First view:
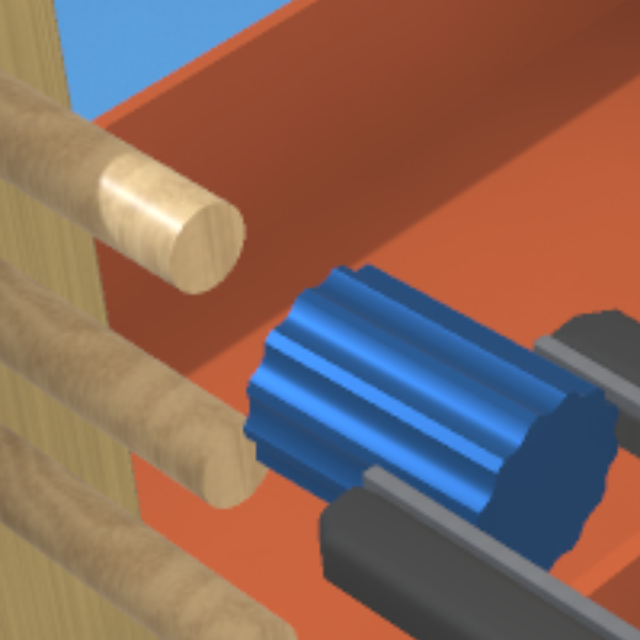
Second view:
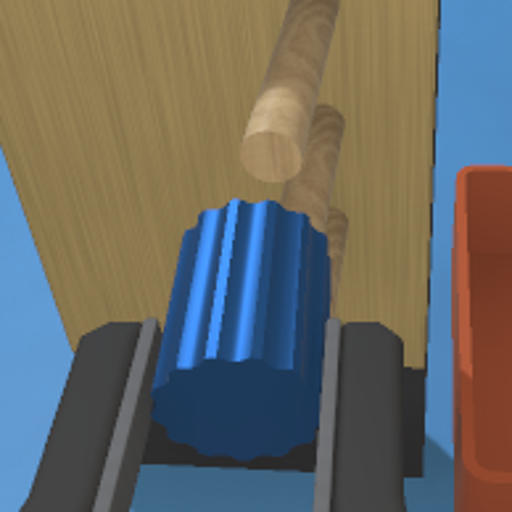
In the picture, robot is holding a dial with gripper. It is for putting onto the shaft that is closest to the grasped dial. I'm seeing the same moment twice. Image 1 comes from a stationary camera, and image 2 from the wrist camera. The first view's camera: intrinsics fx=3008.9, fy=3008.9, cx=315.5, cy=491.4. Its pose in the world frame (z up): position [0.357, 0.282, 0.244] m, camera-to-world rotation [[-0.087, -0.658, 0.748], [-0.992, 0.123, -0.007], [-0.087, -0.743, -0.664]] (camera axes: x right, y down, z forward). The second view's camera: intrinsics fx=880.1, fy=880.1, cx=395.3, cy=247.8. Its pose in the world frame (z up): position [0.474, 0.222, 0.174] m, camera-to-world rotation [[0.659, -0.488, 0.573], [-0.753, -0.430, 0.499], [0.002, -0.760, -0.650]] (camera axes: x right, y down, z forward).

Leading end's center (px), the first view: (320, 366)
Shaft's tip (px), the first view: (207, 248)
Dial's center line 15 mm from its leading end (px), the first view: (489, 462)
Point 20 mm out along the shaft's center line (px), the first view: (406, 368)
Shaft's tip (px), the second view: (270, 157)
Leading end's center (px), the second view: (257, 254)
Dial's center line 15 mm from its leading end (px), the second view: (244, 368)
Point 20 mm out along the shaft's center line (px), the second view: (235, 279)
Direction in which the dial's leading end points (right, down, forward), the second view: [-0.03, -0.70, 0.72]
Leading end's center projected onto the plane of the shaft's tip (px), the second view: (274, 191)
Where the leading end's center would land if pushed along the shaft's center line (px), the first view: (214, 301)
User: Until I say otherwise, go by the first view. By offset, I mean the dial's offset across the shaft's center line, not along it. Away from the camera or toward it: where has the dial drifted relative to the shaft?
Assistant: Away from it
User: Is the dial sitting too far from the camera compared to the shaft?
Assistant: Yes
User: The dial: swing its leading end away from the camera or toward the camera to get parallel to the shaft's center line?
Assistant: Away
